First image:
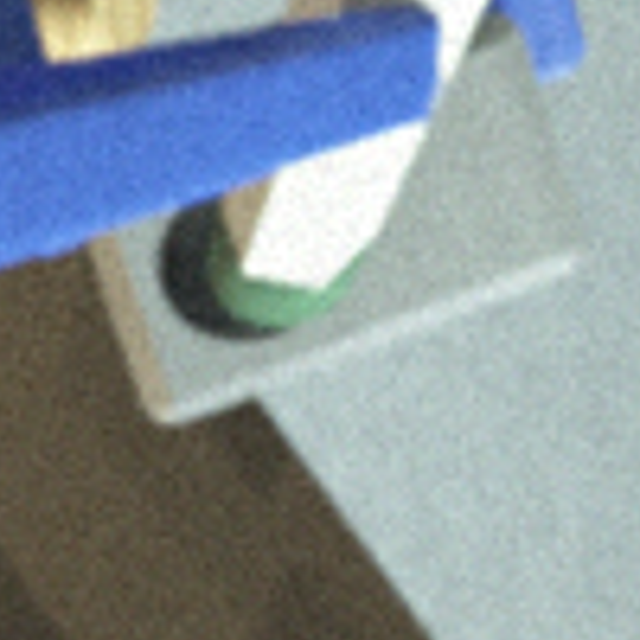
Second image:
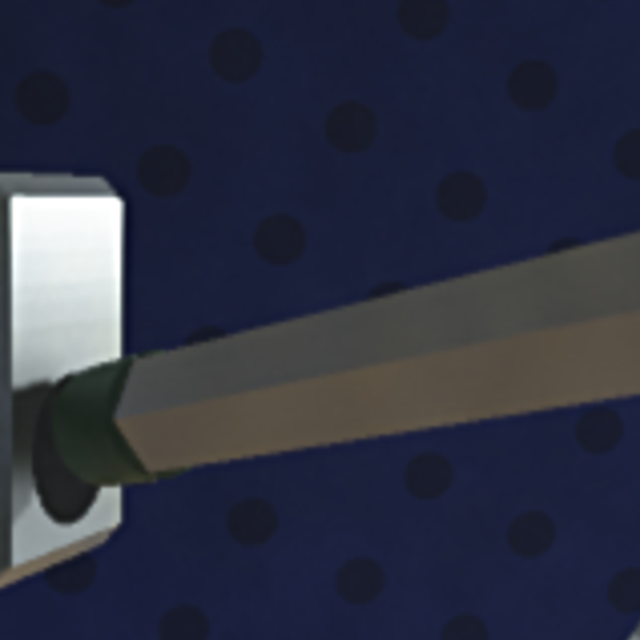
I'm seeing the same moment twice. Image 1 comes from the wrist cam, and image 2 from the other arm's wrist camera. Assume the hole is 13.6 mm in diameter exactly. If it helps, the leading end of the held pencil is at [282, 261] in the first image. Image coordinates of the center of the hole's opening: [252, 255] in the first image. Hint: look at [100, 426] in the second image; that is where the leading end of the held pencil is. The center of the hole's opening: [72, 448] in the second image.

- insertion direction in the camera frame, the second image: [-0.96, 0.00, 0.27]
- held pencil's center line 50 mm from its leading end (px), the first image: [379, 13]
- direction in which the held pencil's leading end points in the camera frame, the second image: [-0.70, 0.21, 0.68]
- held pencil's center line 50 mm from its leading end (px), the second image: [517, 340]
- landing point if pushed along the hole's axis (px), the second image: [76, 425]
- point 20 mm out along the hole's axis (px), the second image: [283, 457]
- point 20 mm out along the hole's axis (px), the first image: [264, 318]
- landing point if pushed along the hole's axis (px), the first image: [281, 254]

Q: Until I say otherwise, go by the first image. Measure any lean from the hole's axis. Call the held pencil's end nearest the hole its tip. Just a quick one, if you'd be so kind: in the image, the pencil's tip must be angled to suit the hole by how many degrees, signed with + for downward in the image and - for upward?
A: -30°

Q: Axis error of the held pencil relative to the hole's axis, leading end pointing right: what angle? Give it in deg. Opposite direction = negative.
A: -4

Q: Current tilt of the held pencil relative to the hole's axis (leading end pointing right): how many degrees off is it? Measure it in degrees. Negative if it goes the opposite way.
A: -4
